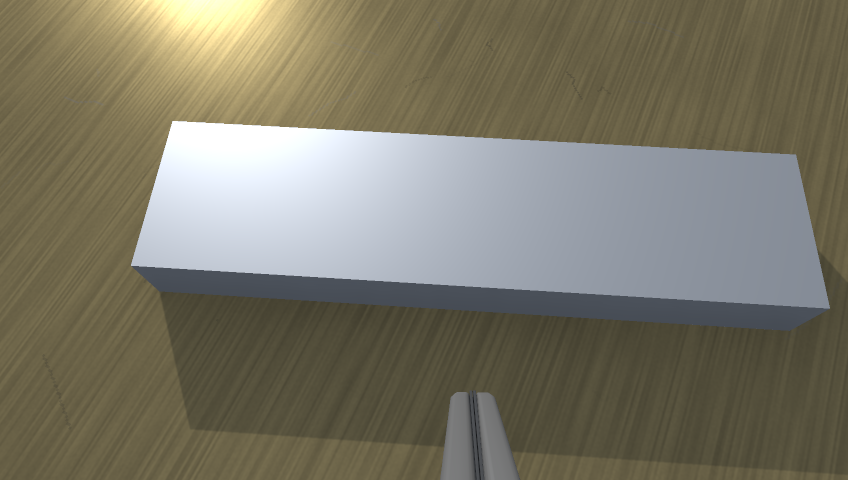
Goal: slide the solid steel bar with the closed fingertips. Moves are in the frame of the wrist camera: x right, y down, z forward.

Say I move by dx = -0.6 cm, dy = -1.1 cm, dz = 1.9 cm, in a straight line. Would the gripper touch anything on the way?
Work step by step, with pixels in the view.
Path of the gripper's tip: (472, 400) to (442, 338)
Height above the table: 1.0 cm to -0.3 cm
After 1.4 cm, a finger hits the table at (454, 368).
Answer: Yes.

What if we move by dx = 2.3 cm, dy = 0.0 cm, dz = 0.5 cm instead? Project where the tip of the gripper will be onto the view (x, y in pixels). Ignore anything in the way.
(571, 395)

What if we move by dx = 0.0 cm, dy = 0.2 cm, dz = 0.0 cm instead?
(472, 408)

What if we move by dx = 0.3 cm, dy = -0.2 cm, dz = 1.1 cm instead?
(480, 379)
